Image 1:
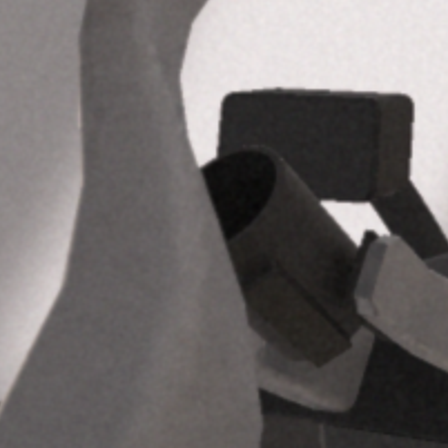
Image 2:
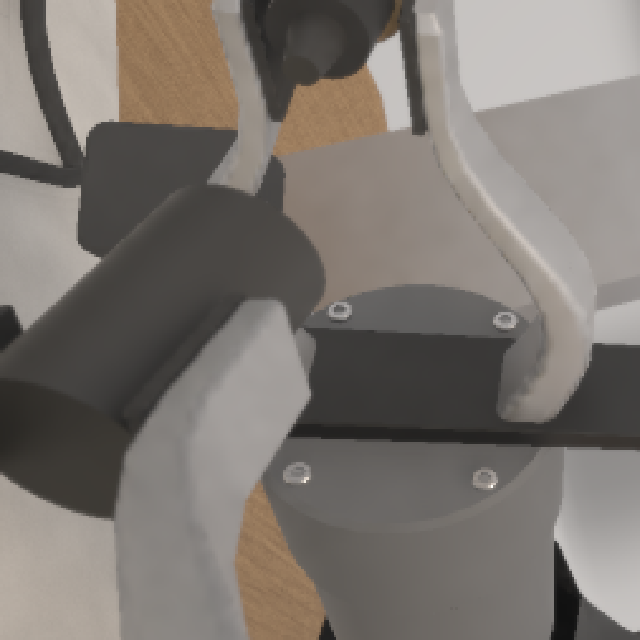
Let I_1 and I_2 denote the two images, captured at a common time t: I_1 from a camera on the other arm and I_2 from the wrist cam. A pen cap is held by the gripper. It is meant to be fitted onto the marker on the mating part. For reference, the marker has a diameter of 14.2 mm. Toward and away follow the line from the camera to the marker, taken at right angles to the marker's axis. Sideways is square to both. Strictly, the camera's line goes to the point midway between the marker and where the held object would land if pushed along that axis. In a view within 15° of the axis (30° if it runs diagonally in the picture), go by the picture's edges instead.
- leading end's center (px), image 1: (221, 199)
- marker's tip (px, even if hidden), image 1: (166, 21)
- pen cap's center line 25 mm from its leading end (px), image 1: (310, 289)
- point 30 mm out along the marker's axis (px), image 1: (241, 176)
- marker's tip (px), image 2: (301, 71)
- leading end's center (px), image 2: (245, 252)
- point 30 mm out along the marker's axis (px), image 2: (225, 226)
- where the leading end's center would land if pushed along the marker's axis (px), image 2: (312, 104)
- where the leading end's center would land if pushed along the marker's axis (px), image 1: (144, 49)

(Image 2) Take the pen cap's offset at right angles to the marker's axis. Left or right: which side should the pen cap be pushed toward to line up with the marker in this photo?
left

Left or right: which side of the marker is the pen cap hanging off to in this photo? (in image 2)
right

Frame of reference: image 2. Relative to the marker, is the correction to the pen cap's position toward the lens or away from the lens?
Toward the lens

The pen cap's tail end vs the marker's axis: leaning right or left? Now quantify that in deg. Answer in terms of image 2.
left, 13°

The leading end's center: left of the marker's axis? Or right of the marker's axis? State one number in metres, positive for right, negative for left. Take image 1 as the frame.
-0.003

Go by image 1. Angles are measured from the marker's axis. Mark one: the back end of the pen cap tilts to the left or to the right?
right

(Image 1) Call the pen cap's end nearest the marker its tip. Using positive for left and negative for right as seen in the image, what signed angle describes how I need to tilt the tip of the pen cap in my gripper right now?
-12°
